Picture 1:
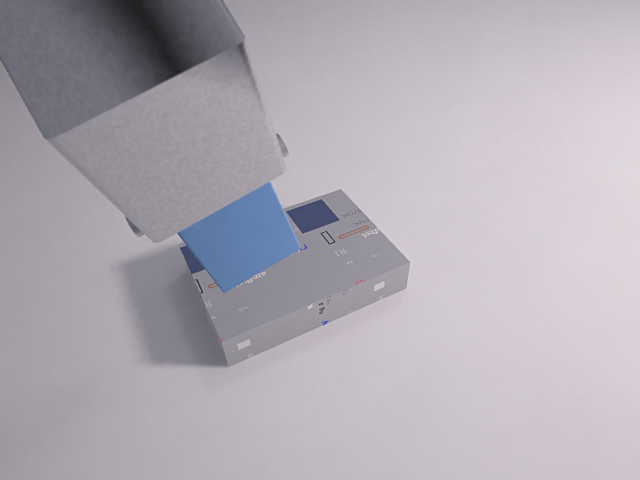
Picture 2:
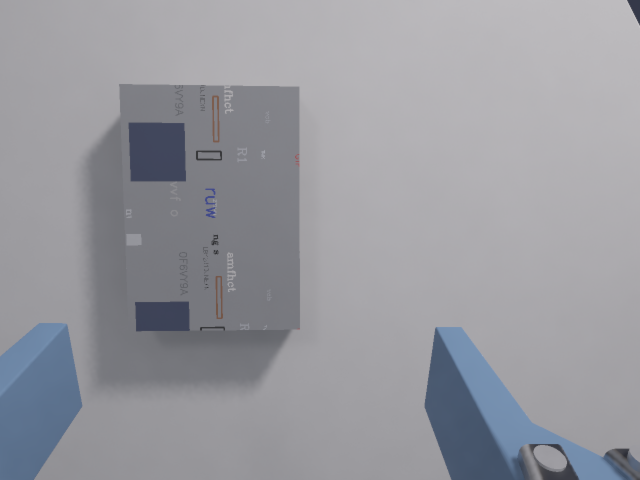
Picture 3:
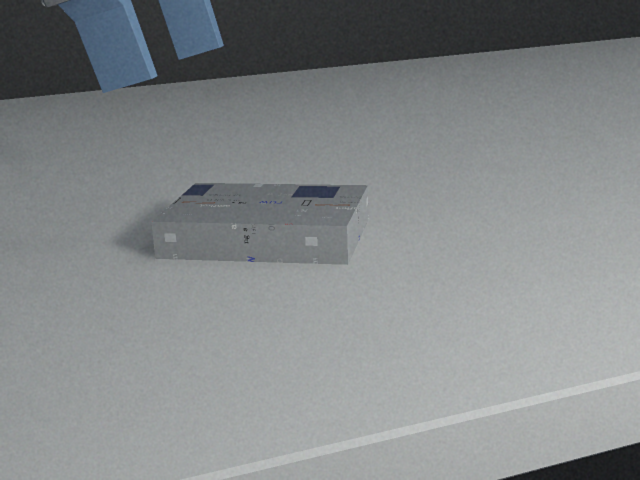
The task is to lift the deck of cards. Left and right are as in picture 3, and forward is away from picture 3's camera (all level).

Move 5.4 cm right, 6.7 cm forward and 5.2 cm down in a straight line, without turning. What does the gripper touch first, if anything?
Nothing
